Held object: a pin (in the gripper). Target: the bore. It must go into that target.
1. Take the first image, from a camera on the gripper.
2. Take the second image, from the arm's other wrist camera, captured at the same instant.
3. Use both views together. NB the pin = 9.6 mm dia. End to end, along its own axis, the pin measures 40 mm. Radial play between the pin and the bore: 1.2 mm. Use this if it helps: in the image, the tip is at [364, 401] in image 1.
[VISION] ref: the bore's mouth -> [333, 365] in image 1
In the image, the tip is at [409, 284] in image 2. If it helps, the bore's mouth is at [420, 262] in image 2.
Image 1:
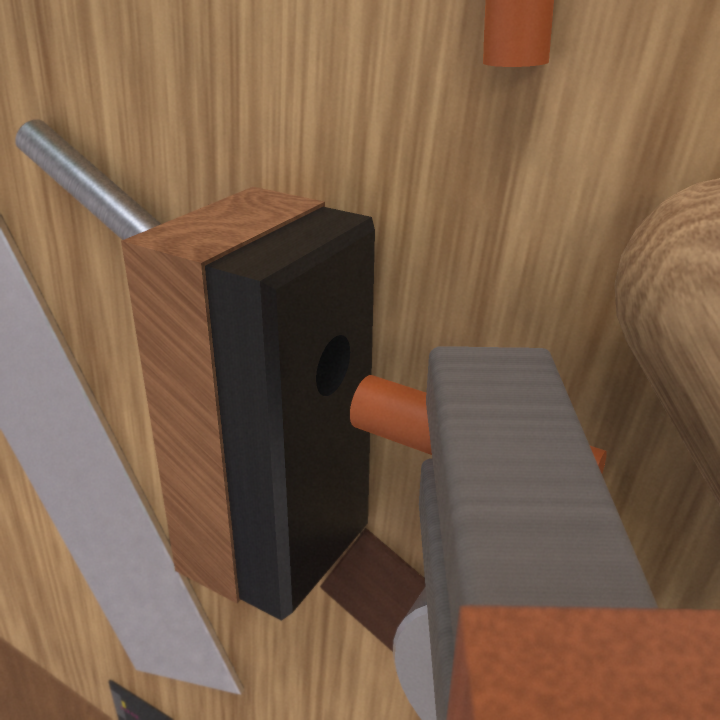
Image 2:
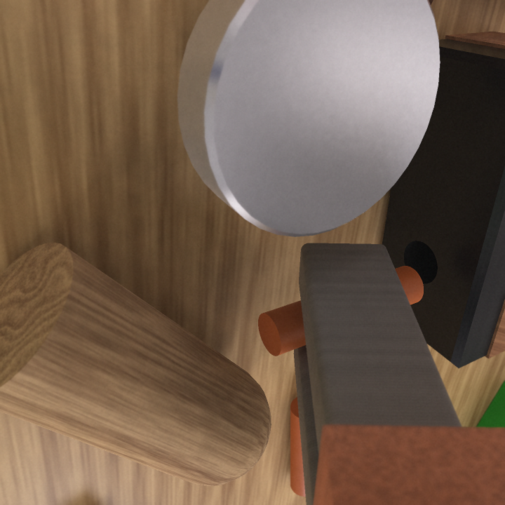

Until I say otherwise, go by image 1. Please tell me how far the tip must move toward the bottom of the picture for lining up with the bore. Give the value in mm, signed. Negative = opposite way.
-4.3
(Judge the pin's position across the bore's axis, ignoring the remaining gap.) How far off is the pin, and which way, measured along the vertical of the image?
4.3 mm toward the bottom
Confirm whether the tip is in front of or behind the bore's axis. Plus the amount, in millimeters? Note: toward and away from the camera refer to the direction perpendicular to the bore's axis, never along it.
5.2 mm in front
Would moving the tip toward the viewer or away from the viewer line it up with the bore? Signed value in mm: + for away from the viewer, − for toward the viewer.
5.2
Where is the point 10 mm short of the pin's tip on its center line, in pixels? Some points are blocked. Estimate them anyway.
[415, 418]
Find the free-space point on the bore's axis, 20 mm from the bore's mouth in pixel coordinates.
[430, 396]
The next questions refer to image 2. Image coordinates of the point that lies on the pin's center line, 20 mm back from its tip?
[345, 307]
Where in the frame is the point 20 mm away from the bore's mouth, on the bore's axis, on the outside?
[361, 282]
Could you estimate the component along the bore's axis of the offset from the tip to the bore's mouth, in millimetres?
10.6
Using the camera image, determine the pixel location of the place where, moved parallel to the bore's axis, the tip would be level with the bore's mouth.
[439, 273]
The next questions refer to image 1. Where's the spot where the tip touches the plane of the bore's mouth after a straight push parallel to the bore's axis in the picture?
[313, 384]
